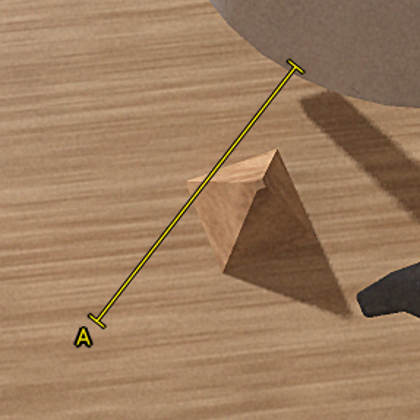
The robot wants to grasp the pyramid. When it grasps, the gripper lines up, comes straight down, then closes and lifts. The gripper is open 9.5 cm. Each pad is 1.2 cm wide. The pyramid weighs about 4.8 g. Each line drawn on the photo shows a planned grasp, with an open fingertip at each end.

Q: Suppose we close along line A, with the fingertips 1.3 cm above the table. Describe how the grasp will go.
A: A finger catches its edge, and pushes it aside.
